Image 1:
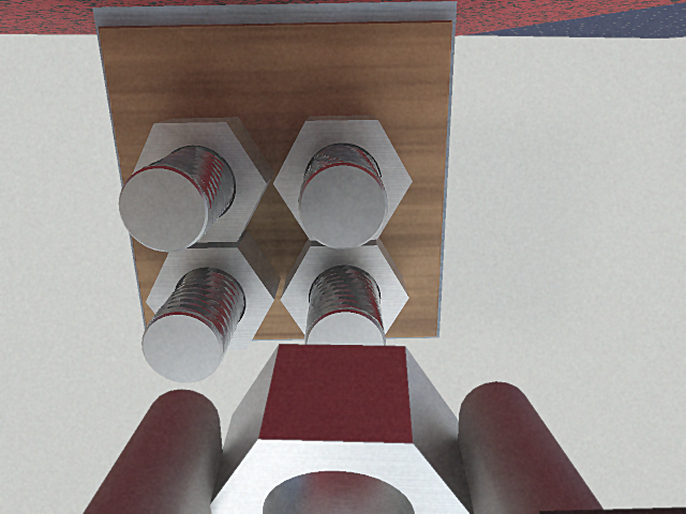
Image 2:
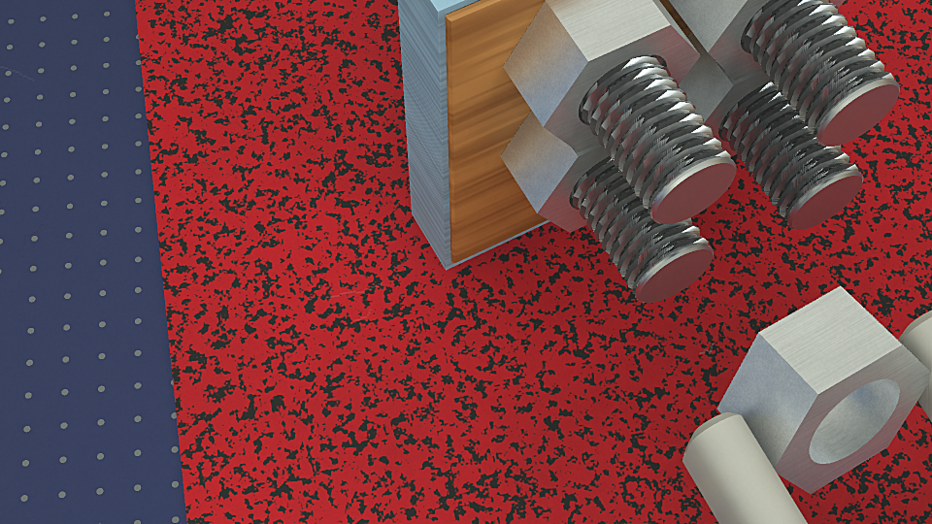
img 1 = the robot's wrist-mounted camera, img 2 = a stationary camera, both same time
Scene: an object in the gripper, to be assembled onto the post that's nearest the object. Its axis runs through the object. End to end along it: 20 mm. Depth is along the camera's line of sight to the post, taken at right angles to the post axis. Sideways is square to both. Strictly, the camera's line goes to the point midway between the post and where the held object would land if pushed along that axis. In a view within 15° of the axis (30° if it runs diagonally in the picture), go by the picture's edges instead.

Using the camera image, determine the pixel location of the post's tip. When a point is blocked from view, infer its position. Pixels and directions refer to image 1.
[345, 346]
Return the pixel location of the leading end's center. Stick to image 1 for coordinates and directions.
[344, 416]
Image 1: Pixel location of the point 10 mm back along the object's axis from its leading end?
[341, 461]
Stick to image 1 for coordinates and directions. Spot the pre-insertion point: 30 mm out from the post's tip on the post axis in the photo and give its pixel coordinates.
[346, 412]
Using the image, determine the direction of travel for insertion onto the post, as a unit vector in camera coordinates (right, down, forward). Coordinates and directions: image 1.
[0.00, -0.33, 0.94]
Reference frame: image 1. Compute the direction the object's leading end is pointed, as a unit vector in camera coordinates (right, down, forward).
[0.05, -0.55, 0.84]
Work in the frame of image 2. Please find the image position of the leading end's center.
[796, 361]
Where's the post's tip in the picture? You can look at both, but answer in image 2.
[695, 194]
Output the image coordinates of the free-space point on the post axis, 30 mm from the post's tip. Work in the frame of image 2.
[766, 294]
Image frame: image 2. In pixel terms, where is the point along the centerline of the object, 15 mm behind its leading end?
[838, 405]
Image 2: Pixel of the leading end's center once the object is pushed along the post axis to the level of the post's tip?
[692, 213]
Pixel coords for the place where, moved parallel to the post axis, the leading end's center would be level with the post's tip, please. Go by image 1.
[343, 317]
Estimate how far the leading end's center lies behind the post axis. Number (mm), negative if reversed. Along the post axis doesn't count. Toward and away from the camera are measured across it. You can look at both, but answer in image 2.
+8.8
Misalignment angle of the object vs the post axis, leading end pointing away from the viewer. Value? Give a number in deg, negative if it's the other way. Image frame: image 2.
+12
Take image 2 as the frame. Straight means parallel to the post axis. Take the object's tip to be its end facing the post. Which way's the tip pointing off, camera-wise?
Away from the camera.
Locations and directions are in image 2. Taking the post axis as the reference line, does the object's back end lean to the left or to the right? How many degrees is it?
8° right
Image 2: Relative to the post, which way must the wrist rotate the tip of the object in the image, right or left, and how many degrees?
Right, 8 degrees
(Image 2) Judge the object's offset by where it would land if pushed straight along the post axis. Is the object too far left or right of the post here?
left
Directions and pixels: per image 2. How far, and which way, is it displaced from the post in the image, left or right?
3.3 mm left
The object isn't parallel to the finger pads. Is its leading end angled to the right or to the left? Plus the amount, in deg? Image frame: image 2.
4° left
